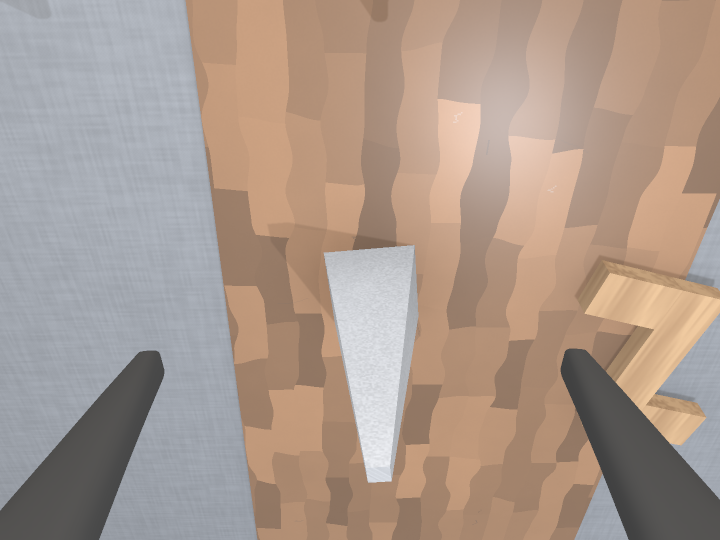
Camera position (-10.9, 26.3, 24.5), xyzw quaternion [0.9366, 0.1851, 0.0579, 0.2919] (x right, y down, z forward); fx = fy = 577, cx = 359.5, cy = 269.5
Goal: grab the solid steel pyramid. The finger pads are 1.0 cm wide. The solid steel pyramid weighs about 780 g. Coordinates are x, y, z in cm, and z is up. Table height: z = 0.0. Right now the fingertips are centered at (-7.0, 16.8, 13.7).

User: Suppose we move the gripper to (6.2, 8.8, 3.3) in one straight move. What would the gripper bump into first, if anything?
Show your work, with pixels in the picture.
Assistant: Path of the gripper's tip: (362, 361) to (535, 395)
Height above the table: 13.7 cm to 3.3 cm
After 9.7 cm, a finger hits the solid steel pyramid at (351, 391).
Answer: The solid steel pyramid

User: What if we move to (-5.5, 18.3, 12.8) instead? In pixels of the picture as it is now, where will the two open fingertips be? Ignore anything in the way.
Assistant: (239, 314) and (632, 313)

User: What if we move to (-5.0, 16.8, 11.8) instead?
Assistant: (250, 335) and (603, 334)
